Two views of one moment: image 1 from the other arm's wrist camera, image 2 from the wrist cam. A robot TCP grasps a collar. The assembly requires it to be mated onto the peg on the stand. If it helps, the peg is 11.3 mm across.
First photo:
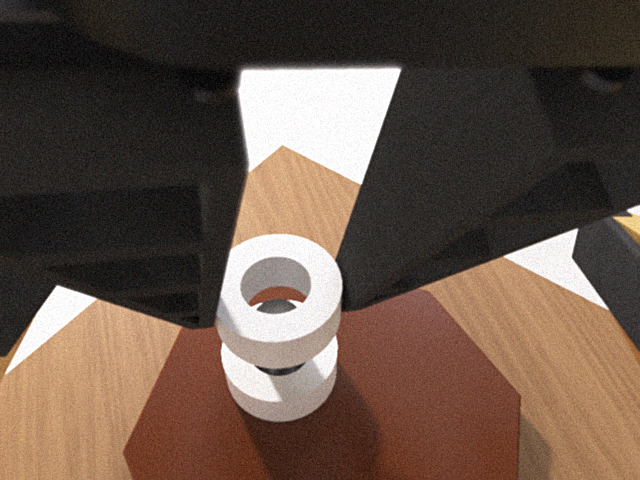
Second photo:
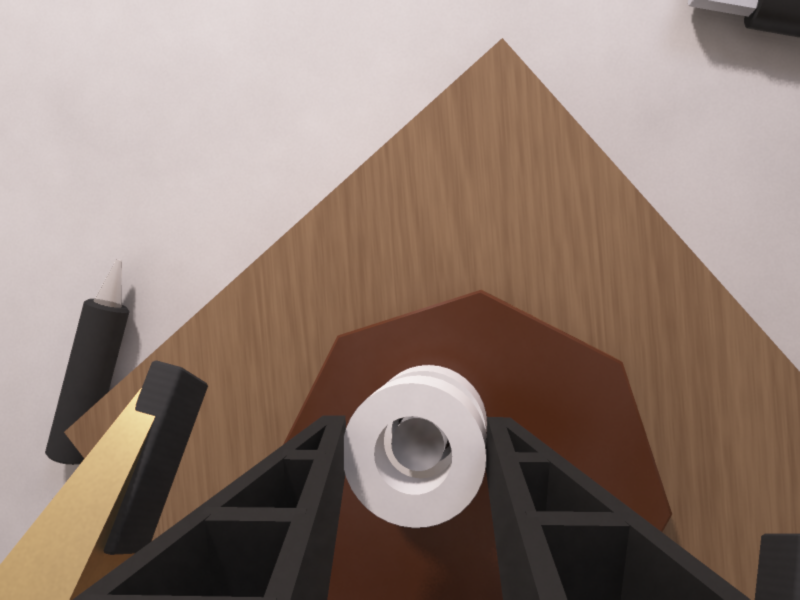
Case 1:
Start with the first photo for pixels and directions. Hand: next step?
It's lined up and straight, so guide it straight on.
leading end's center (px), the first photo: (278, 313)
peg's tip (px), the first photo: (276, 319)
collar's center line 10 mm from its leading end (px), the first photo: (276, 287)
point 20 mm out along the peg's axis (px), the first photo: (271, 264)
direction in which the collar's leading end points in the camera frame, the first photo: [-0.01, 0.65, 0.76]
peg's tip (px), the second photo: (417, 444)
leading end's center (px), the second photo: (419, 442)
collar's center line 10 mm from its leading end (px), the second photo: (413, 453)
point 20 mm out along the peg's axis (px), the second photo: (404, 469)
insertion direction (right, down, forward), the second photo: [0.15, -0.02, 0.99]
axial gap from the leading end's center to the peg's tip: 1.1 mm
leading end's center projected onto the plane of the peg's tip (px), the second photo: (420, 441)
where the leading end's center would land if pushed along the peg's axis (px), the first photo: (278, 315)
